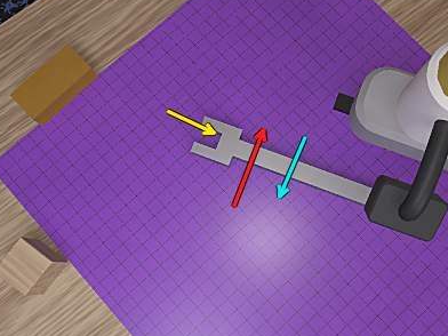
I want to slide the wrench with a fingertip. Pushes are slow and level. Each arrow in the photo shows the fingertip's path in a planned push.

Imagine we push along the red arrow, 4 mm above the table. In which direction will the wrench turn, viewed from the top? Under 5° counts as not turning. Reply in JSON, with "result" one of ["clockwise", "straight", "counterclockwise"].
{"result": "clockwise"}
